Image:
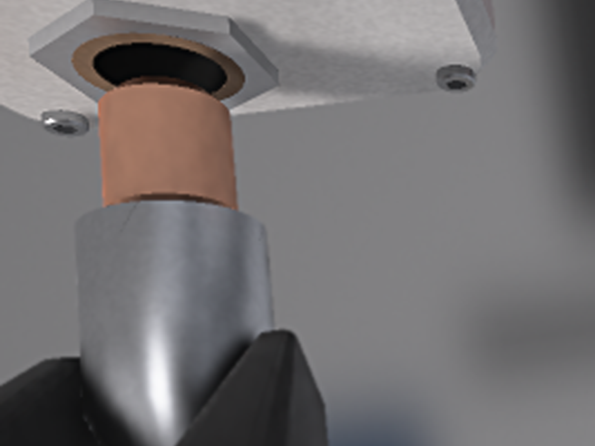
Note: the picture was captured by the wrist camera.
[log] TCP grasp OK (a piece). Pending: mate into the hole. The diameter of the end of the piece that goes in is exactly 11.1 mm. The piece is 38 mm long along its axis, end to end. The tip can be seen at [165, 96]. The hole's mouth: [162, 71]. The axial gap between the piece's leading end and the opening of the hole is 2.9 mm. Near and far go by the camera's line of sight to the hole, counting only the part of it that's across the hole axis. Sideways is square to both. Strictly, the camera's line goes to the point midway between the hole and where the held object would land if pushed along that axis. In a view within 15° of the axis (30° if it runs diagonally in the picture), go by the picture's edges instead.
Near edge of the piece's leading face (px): [164, 77]
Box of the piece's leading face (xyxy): [118, 76, 210, 115]
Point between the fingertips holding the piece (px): [192, 379]
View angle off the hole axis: 63°
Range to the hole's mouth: 10.9 cm
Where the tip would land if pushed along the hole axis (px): [163, 68]
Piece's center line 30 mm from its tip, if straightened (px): [183, 397]
